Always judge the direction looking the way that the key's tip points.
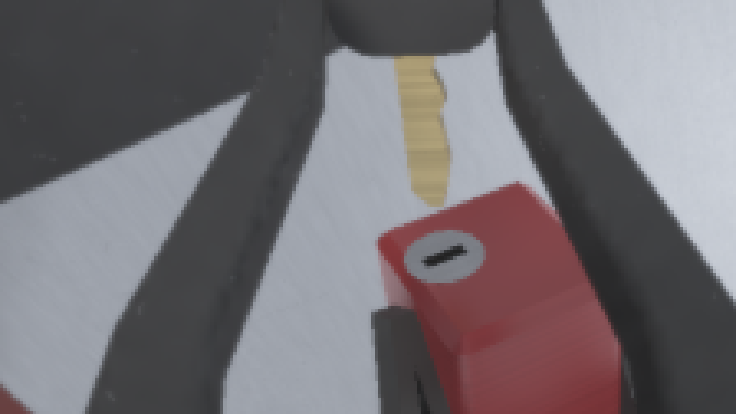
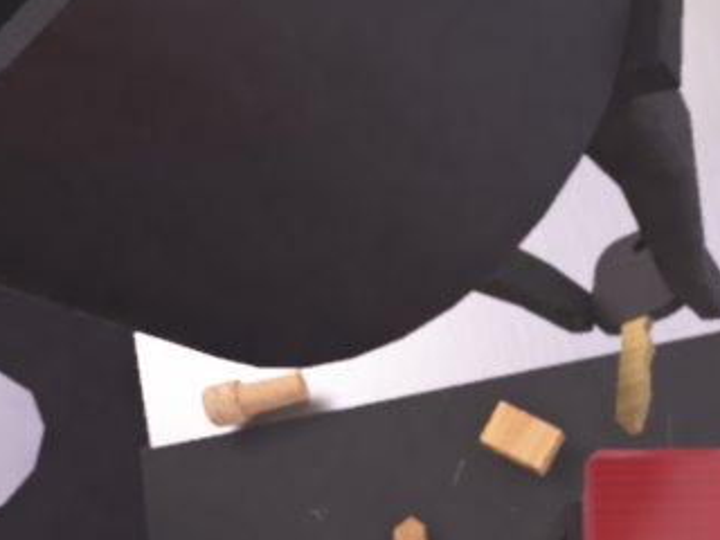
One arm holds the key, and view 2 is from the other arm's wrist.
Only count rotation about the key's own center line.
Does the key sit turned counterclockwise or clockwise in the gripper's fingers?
clockwise
